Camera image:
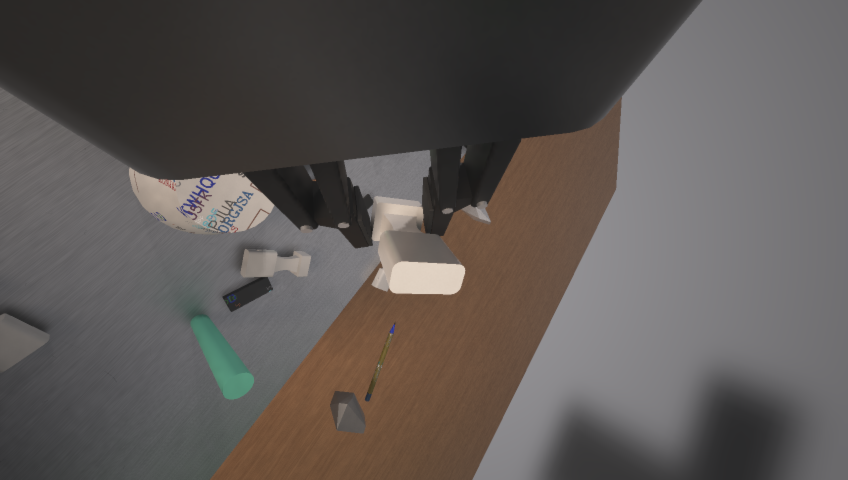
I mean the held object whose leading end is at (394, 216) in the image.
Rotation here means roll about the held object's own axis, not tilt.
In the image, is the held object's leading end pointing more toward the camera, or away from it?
Away

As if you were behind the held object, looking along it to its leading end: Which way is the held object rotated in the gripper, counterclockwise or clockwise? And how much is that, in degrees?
Clockwise, 17.7°

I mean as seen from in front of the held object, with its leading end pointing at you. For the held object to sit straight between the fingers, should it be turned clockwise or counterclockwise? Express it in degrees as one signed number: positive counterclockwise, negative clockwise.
-17.7

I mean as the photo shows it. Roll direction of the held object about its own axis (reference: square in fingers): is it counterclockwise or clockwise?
Clockwise

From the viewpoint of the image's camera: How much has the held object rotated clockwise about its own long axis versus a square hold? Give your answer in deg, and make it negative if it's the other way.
17.7
